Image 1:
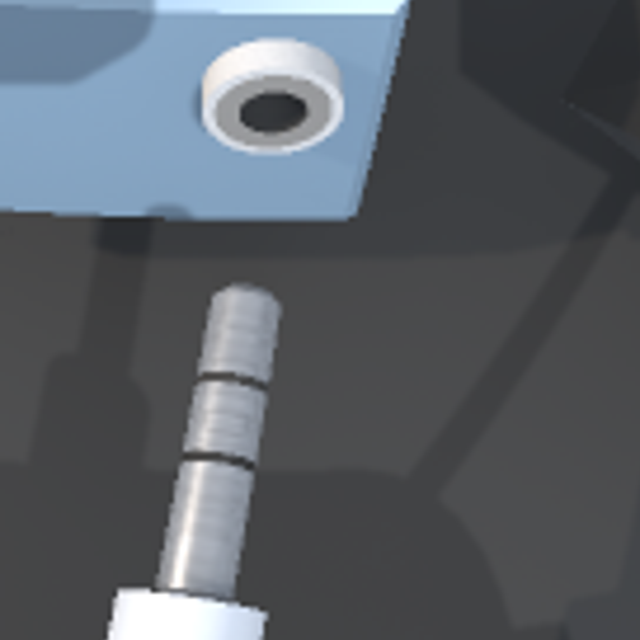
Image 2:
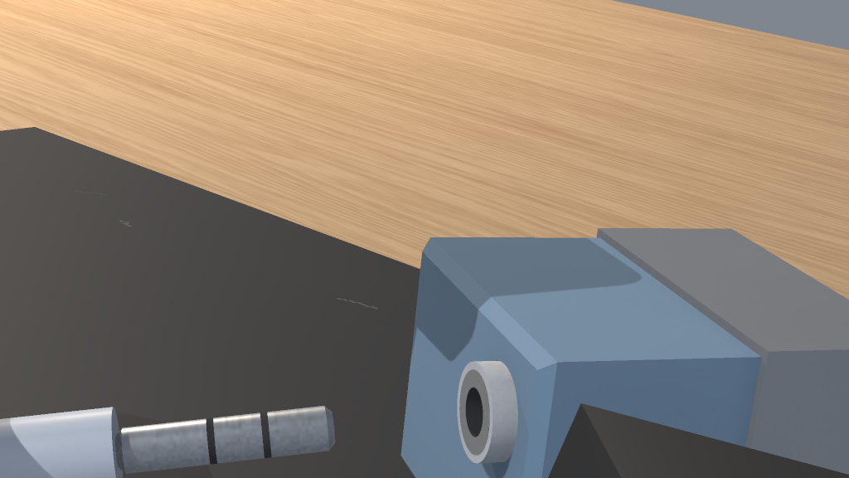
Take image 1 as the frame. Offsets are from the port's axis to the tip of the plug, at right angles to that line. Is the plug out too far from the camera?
Yes
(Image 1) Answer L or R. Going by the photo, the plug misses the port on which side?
L
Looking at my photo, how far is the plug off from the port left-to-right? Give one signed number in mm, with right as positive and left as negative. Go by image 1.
-3.2 mm
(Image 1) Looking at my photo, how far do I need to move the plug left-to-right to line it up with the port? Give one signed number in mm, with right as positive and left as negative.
+3.2 mm
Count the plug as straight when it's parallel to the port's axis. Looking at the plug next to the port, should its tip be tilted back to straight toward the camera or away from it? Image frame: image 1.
Its tip should be tilted back away from the camera.
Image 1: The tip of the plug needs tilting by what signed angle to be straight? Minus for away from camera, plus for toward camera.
-7.9°
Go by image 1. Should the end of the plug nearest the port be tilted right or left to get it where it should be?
left
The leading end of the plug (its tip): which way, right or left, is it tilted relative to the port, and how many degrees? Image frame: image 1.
Right, 10.0°
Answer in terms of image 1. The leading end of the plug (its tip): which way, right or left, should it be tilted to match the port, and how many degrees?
Left, 10.0°
